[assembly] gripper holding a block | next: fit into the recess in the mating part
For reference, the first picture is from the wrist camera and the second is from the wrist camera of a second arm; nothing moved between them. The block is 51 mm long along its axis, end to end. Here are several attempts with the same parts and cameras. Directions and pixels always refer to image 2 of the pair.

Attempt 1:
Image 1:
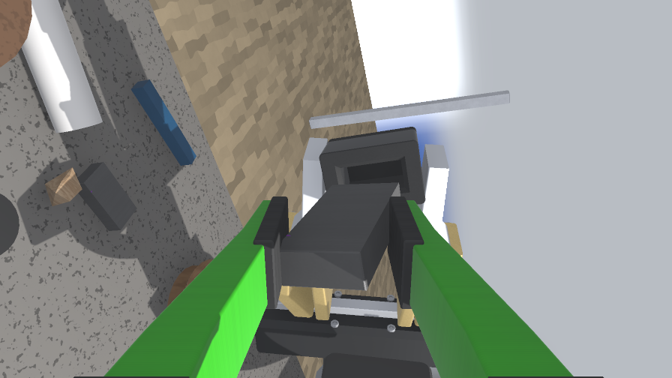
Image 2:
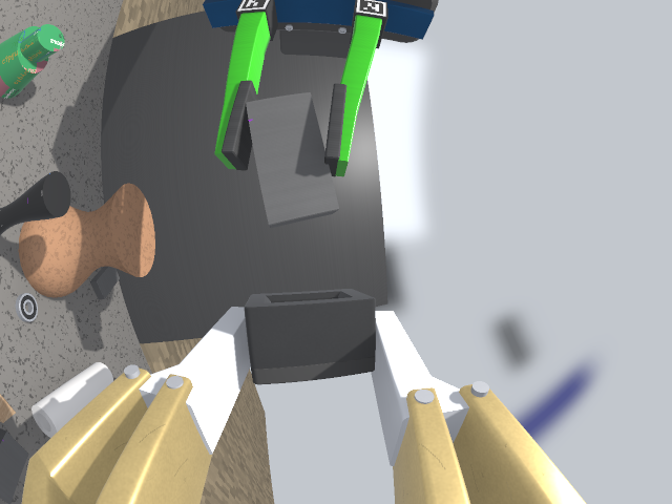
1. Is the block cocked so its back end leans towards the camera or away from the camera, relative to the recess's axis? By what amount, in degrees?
Towards, 2°
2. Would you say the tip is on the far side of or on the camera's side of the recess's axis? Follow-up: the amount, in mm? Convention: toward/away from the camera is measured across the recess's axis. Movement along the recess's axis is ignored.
Far side, 2.4 mm
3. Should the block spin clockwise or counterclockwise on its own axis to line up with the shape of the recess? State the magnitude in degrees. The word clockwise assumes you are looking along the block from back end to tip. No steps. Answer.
Counterclockwise, 1°
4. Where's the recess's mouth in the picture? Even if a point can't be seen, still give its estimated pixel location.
[306, 296]
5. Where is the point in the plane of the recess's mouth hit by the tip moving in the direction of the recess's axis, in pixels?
[306, 295]

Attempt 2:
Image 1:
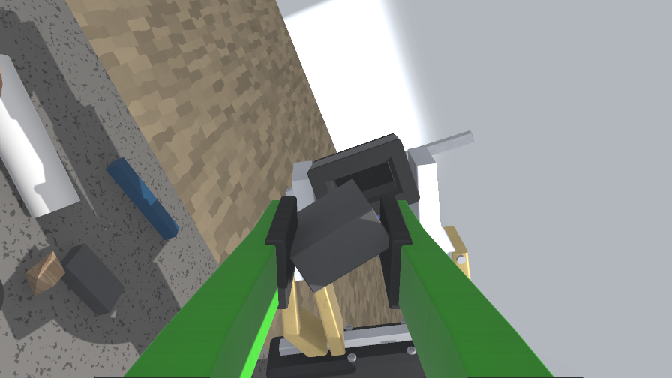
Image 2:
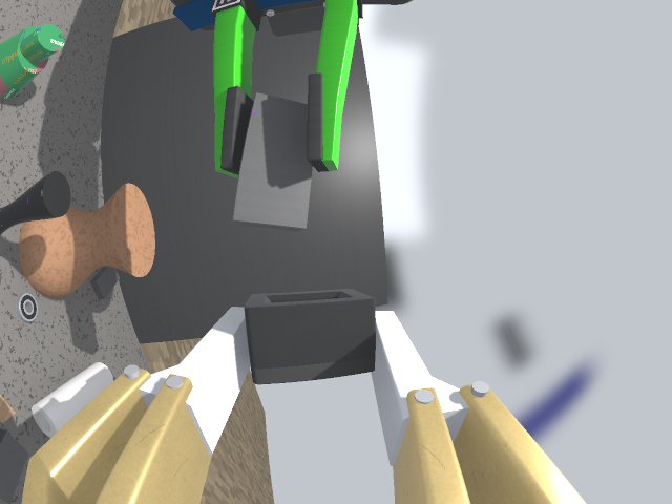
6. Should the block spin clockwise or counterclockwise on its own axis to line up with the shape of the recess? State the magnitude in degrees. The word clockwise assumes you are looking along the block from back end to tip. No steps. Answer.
Clockwise, 11°
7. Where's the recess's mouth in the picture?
[306, 296]
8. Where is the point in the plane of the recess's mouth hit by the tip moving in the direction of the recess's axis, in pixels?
[270, 298]

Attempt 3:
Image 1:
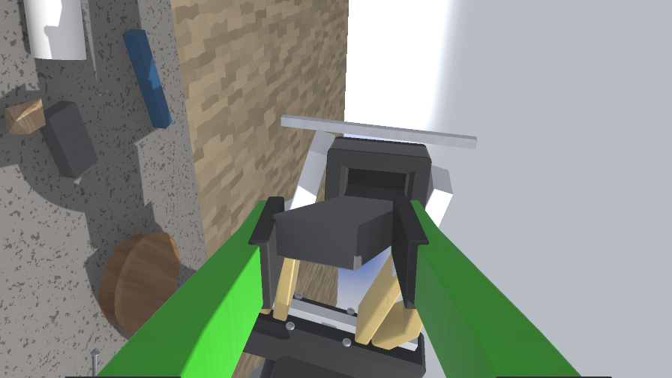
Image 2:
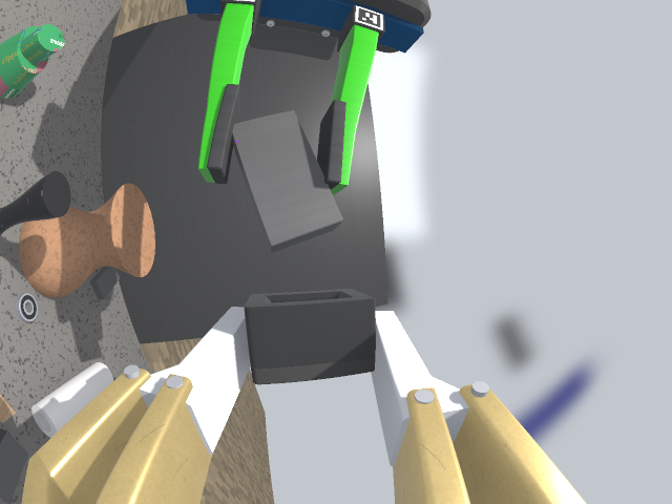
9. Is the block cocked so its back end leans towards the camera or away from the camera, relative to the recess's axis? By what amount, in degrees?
Away, 7°
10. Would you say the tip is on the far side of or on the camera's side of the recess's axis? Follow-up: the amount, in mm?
Camera's side, 4.4 mm
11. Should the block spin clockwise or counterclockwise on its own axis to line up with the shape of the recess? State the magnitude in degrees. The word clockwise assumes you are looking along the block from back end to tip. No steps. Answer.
Clockwise, 4°
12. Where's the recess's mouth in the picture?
[306, 296]
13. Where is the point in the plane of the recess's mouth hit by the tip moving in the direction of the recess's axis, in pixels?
[308, 298]

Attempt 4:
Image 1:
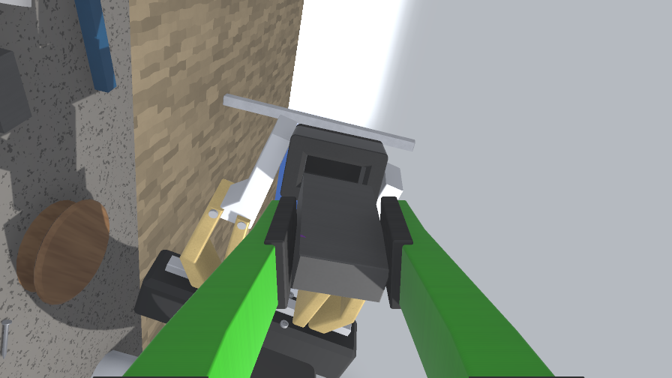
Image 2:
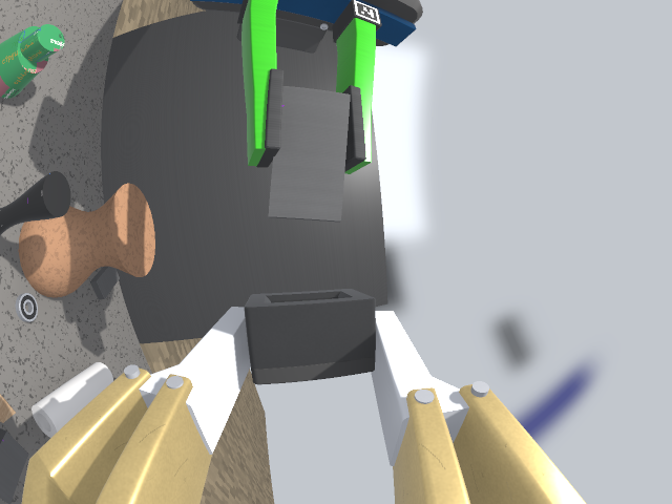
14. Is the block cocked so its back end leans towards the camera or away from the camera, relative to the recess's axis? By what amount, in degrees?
Towards, 8°
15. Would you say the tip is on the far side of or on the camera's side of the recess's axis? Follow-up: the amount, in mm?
Far side, 2.2 mm
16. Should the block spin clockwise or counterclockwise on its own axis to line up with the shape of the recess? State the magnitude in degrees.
Counterclockwise, 1°
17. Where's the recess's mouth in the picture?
[306, 296]
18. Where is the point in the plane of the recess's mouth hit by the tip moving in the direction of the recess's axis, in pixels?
[306, 295]

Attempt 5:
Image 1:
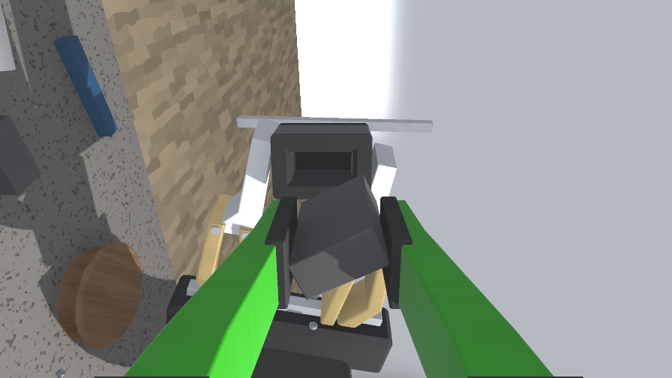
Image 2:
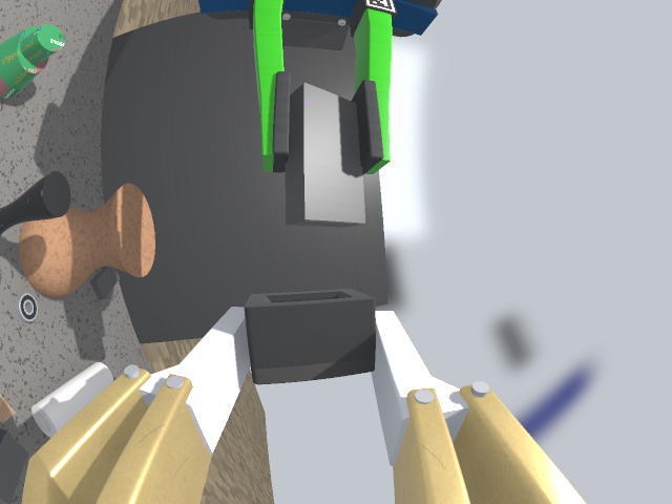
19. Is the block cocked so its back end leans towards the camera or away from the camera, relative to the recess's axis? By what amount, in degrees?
0°
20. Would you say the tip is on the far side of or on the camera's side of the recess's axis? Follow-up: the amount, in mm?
Camera's side, 5.0 mm
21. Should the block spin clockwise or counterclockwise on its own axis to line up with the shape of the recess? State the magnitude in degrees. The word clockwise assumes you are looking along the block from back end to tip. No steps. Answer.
Clockwise, 26°
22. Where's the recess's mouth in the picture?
[306, 296]
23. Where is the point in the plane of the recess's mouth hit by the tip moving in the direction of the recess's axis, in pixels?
[329, 298]

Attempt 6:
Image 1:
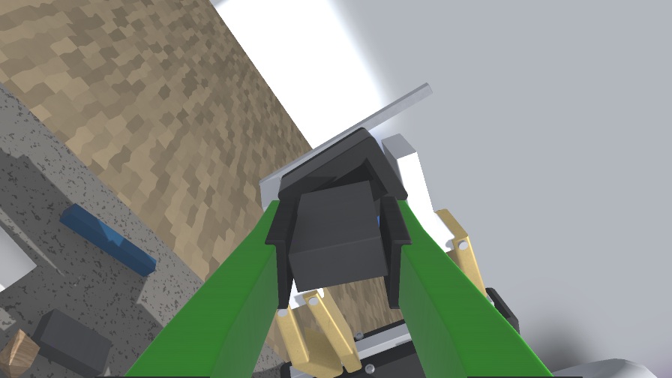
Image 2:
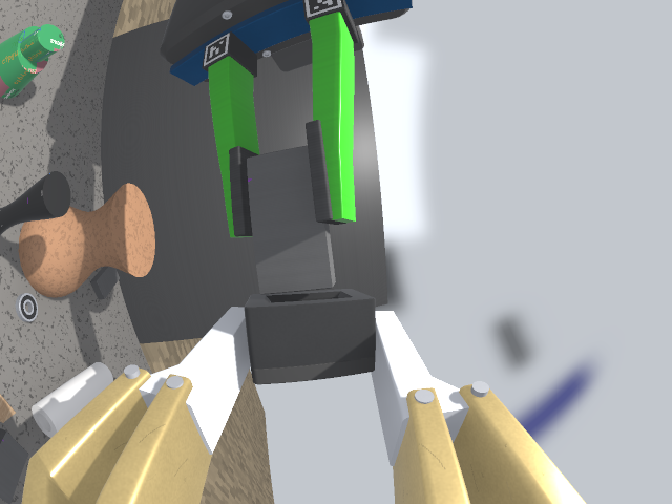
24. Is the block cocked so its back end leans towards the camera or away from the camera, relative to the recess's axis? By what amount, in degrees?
Towards, 1°
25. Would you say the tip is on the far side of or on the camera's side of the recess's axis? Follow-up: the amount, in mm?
Camera's side, 0.2 mm
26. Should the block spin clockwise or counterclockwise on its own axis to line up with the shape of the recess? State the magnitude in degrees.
Counterclockwise, 19°
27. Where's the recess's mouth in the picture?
[306, 296]
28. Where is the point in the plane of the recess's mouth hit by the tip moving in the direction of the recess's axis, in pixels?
[299, 297]
